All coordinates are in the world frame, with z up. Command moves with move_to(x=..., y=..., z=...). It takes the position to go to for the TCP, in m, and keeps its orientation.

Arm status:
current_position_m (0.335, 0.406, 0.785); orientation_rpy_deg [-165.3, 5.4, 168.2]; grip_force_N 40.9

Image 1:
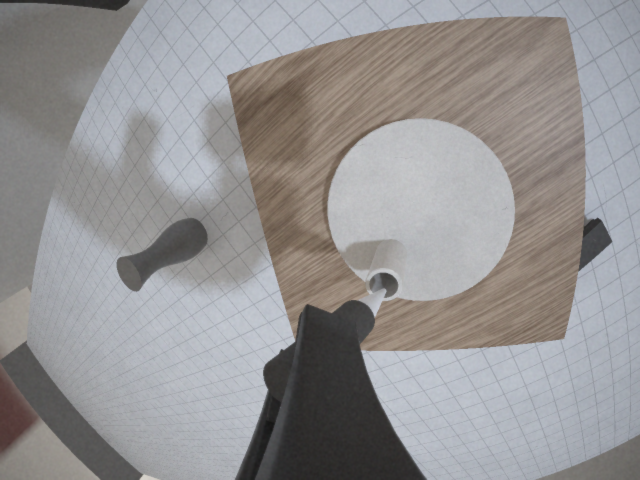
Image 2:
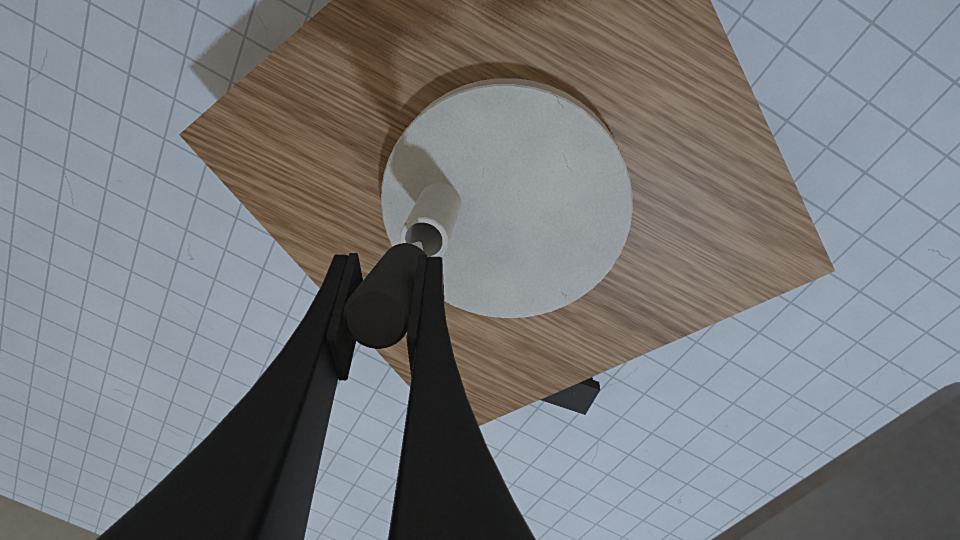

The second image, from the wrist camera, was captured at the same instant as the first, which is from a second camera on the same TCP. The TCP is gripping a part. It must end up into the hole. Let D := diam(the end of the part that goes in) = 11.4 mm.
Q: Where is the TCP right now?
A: (0.335, 0.406, 0.785)
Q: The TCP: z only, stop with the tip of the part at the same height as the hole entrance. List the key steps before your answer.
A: Now at (0.335, 0.406, 0.785)
Move by (0.000, 0.000, -0.002)
x: 0.335 + 0.000 = 0.335
y: 0.406 + 0.000 = 0.406
z: 0.785 - 0.002 = 0.783
Answer: move_to(x=0.335, y=0.406, z=0.783)
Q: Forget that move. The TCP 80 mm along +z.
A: move_to(x=0.335, y=0.406, z=0.865)
